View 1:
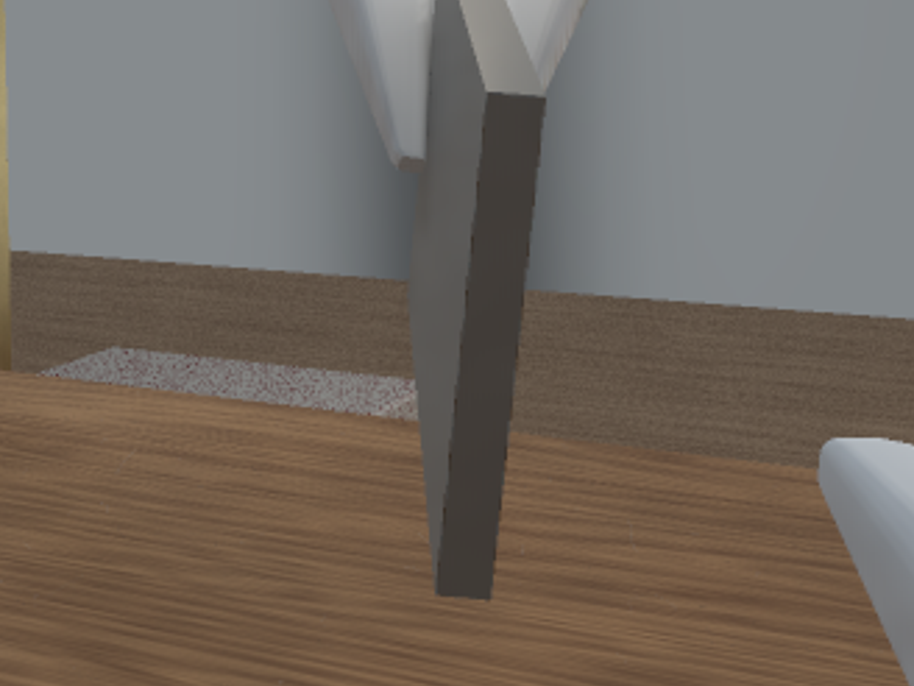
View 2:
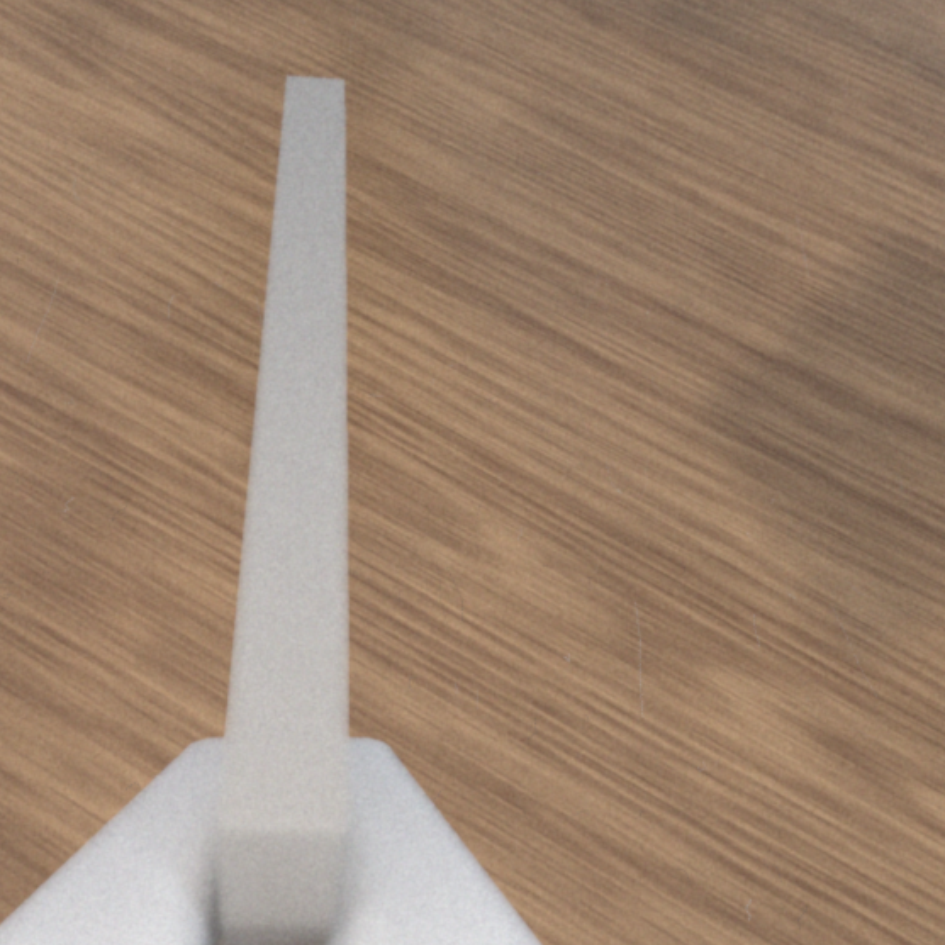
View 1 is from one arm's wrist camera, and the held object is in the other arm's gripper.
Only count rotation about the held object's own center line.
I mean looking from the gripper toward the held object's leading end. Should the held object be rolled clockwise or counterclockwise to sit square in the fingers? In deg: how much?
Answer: 4.1° counterclockwise

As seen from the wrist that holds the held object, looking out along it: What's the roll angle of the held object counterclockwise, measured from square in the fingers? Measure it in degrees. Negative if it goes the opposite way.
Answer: -4.1

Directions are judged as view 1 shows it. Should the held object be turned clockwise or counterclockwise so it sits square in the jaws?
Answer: clockwise
